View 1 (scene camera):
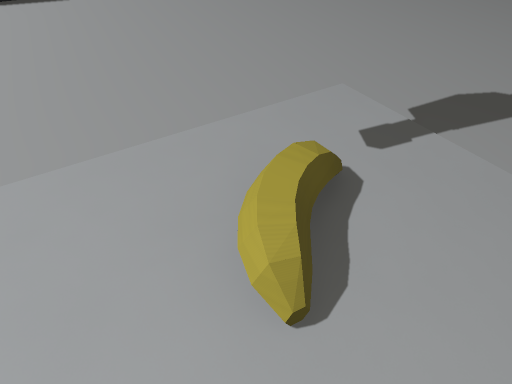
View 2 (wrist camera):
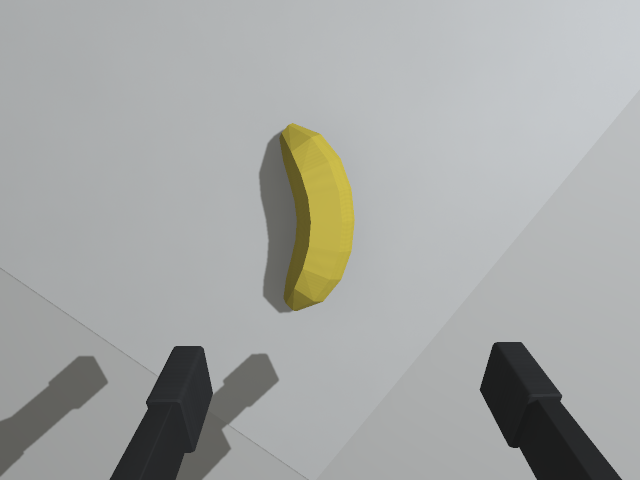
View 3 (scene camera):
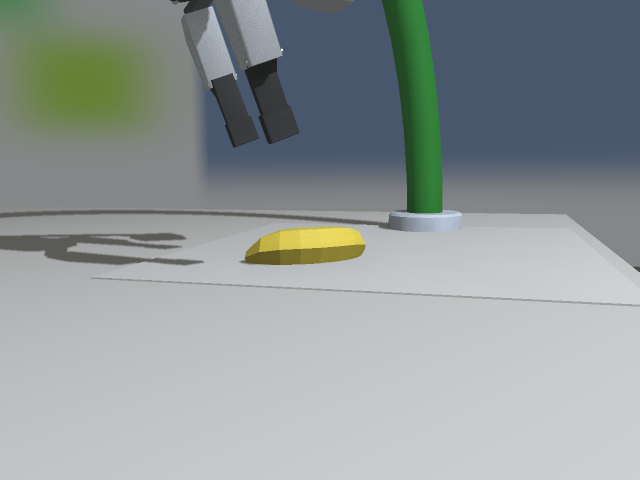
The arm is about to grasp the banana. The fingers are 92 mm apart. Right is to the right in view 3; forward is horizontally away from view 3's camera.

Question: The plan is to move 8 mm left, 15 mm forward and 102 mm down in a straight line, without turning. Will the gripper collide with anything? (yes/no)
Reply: yes
